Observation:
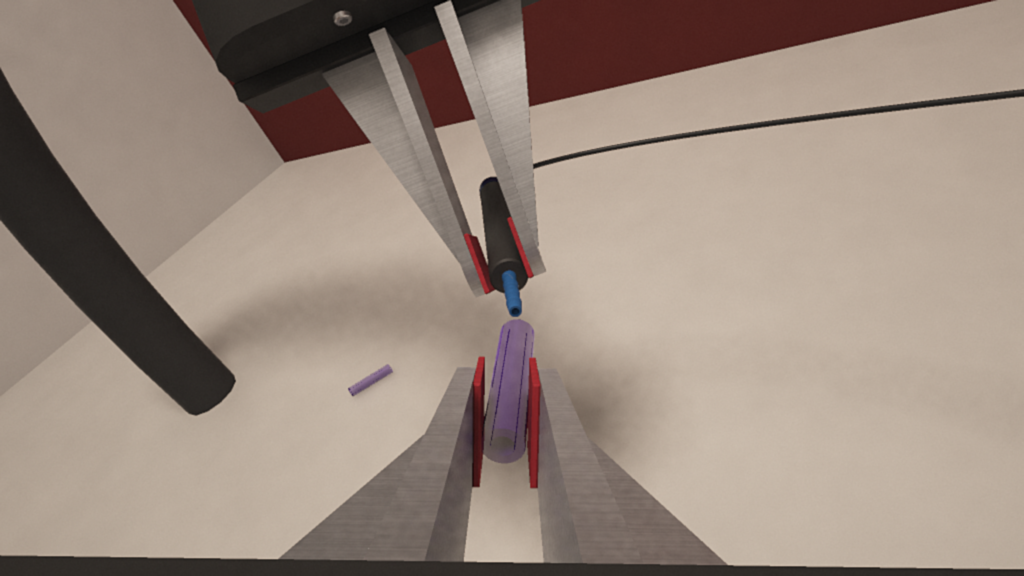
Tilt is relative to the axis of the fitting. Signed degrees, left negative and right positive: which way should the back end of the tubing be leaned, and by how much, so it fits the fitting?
+9°
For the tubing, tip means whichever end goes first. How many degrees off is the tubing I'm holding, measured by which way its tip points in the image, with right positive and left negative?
9°
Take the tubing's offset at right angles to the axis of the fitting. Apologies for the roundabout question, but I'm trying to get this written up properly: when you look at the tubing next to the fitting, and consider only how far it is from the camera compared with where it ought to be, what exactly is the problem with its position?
It's too far from the camera
